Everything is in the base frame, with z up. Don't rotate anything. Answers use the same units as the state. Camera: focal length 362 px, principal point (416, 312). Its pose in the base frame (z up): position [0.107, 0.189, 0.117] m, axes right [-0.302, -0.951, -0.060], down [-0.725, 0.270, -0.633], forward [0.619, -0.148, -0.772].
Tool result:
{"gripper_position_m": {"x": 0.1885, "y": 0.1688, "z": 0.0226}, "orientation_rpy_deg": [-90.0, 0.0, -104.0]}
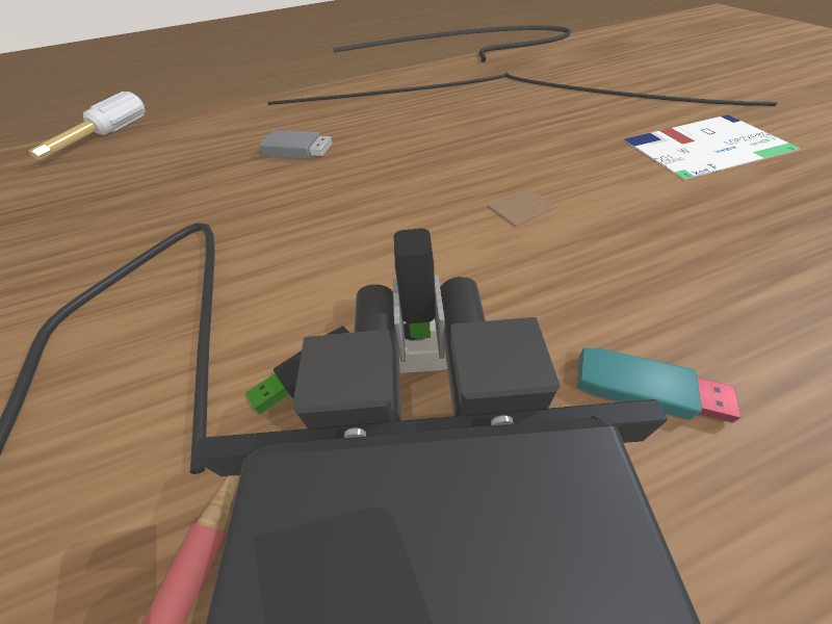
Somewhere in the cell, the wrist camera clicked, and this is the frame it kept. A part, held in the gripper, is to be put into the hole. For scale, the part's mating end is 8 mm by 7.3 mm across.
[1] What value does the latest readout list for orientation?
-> [-90.0, 0.0, -104.0]

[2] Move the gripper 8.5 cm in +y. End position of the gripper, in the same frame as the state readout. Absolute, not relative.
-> {"x": 0.1885, "y": 0.2538, "z": 0.0226}

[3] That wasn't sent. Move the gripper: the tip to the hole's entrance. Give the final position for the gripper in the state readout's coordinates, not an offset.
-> {"x": 0.1902, "y": 0.1715, "z": 0.0215}
